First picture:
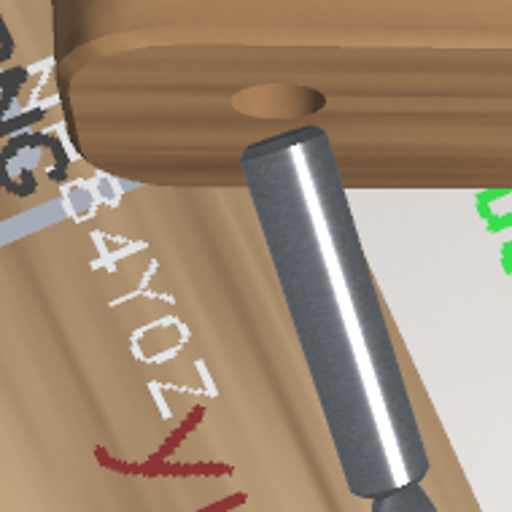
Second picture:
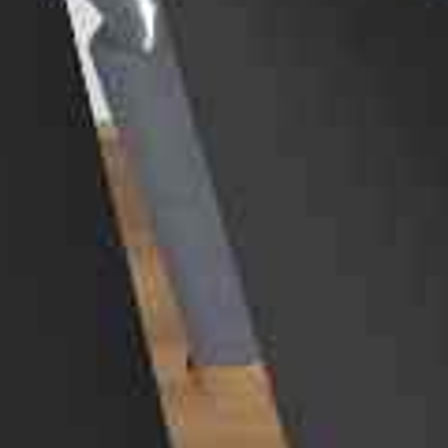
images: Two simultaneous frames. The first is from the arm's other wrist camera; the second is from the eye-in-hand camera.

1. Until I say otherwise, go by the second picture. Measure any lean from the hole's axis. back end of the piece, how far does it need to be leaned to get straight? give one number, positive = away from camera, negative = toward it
-16.4°
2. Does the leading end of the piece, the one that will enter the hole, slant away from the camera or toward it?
toward
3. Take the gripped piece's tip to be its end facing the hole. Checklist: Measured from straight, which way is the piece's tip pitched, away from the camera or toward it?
The tip is pitched 16.4° toward the camera.
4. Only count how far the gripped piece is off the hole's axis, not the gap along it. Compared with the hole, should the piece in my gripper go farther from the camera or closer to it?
It should go closer to the camera.
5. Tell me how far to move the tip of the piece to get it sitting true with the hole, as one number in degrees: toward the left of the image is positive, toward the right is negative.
23.1°
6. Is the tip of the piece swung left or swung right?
It's swung right.
